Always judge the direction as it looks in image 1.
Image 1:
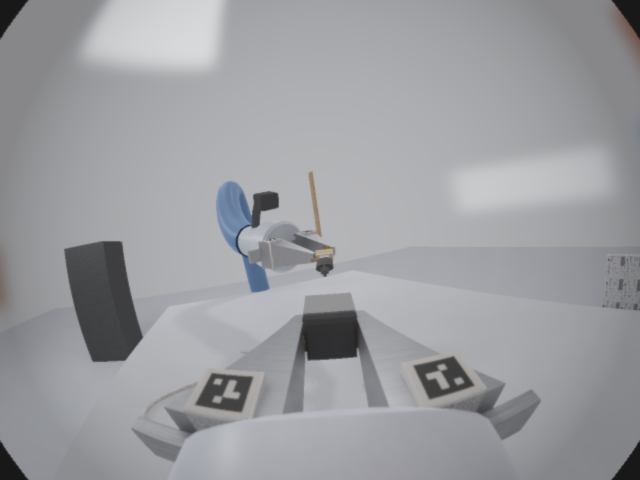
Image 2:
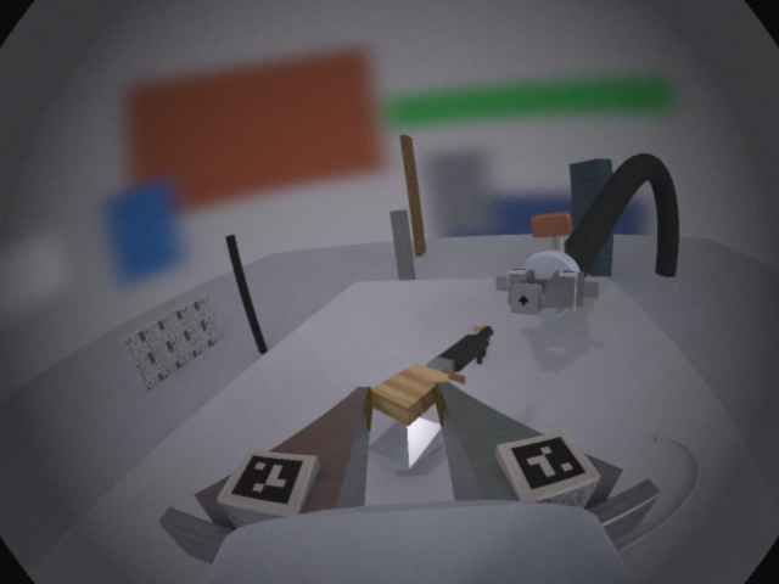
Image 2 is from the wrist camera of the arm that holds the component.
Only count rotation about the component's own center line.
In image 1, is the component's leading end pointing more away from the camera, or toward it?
toward
